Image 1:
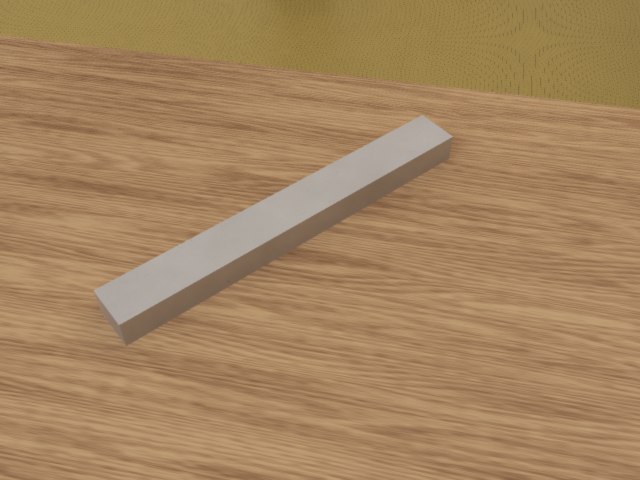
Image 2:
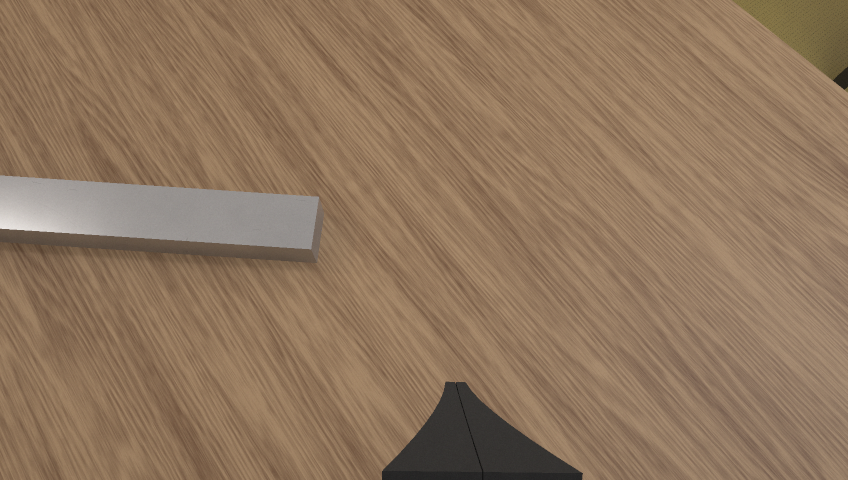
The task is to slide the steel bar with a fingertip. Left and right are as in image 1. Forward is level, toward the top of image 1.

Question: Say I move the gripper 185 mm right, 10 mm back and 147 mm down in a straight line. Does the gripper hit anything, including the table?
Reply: Yes.
